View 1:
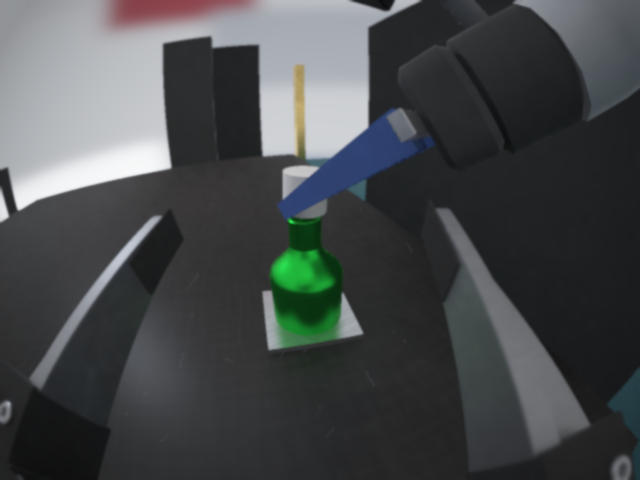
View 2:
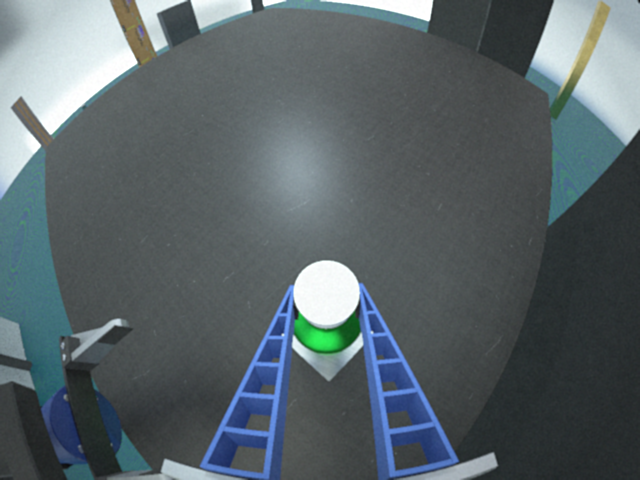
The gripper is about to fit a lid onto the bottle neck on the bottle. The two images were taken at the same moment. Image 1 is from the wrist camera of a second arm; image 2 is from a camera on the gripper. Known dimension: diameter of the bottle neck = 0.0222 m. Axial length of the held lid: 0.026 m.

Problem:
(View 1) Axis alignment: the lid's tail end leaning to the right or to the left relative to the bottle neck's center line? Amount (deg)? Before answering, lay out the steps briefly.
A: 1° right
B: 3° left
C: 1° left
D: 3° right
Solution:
Bottom at (304, 209)
20 mm back along its center line: (305, 180)
If it were straight, that would be at (303, 180)
The difference has a component of 1.8 px to the right
At about 1.6 px/mm, that's 1.8 / 1.6 = 1.1 mm
Its tail end leans asin(1.1 / 20) = 3° that way, so its bottom points to the left
Final answer: D
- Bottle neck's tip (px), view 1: (304, 217)
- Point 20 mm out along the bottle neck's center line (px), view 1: (303, 188)
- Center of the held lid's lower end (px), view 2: (326, 301)
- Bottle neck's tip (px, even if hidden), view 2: (326, 303)
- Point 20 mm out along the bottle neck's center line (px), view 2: (326, 294)
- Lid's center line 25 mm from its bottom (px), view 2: (326, 292)
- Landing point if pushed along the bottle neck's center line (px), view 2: (326, 303)
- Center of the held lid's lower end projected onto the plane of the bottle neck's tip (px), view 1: (304, 217)
